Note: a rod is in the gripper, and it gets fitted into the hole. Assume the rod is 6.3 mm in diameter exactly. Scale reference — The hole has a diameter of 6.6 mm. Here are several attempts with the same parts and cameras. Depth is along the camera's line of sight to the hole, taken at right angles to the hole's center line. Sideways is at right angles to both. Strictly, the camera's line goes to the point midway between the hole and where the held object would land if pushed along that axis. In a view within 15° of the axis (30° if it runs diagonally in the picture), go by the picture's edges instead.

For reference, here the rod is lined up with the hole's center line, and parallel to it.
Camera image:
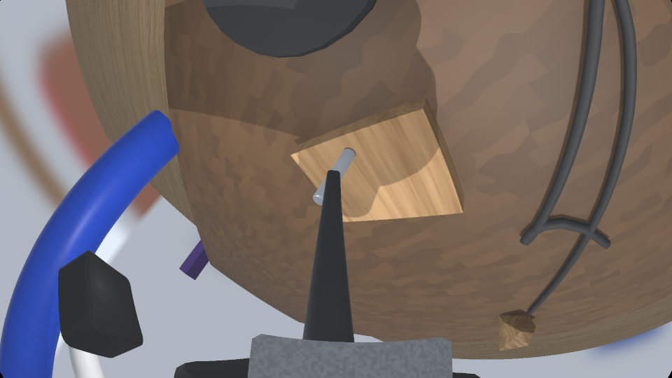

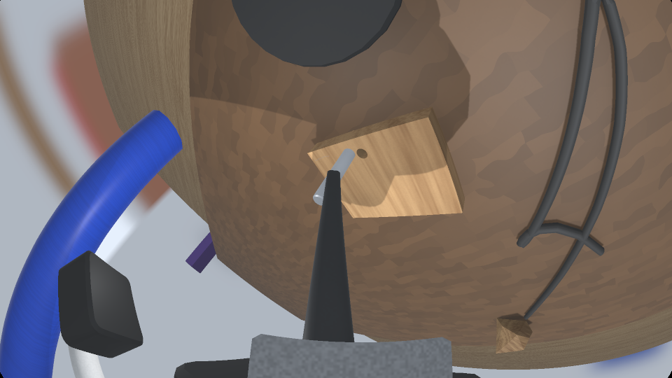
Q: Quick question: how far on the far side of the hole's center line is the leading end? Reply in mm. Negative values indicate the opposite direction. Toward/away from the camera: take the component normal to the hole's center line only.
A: -6.7
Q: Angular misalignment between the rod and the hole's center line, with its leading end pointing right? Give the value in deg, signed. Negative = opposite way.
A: -3
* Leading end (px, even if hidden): [349, 153]

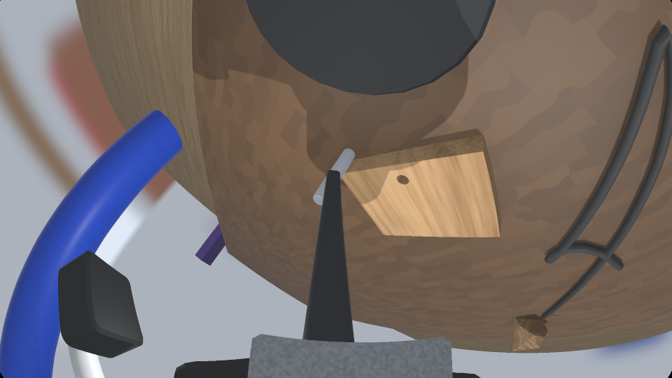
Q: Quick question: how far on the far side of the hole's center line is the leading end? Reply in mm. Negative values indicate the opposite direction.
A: -2.1
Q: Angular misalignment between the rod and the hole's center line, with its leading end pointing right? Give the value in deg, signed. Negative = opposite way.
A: -2
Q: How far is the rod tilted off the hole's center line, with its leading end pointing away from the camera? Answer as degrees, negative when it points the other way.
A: 5
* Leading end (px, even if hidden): [349, 153]

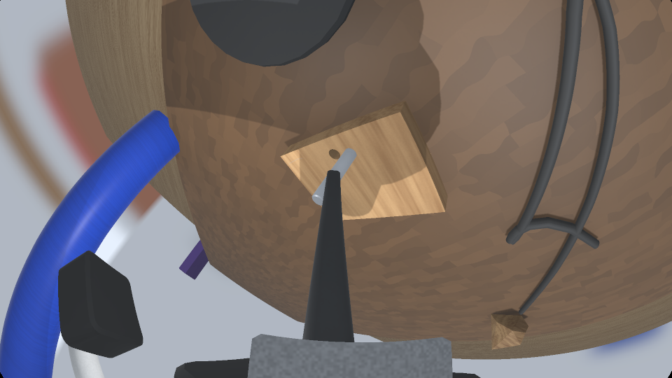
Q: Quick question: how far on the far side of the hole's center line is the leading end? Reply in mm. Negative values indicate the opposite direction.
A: -8.5
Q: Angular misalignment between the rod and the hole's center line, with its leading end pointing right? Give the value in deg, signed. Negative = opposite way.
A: 2
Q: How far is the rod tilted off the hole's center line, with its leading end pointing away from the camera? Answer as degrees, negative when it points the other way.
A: -2
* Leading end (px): [351, 152]

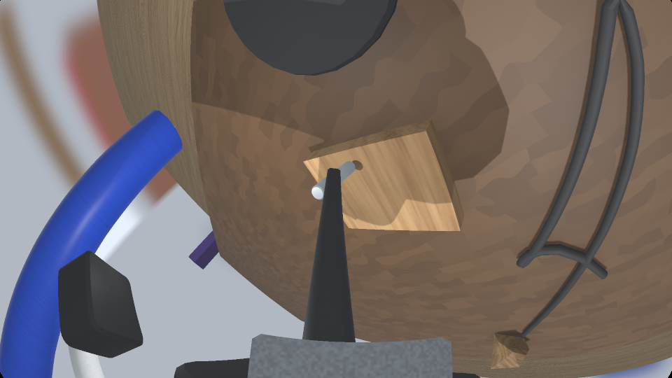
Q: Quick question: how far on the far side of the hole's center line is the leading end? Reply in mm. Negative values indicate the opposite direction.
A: -0.7
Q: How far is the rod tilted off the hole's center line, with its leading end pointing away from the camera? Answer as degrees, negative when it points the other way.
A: 19
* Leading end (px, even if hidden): [350, 166]
